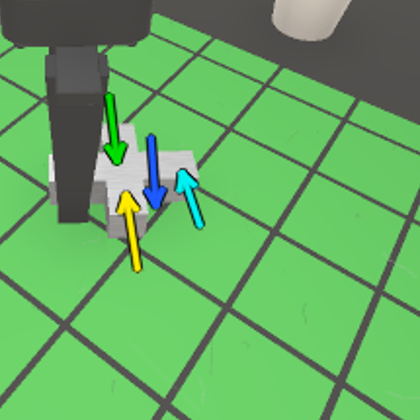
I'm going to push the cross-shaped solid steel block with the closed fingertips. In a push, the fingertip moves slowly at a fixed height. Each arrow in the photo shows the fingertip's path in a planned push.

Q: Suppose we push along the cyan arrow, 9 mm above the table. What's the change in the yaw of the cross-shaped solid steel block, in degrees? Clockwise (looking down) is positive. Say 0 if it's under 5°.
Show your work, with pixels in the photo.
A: The push goes from (199, 225) to (182, 172).
In the photo, it goes mostly up.
The center of mass is at (121, 177).
The push's line passes right of the center of mass.
Pushing up, right of the center of mass, turns it counterclockwise.
Answer: -25
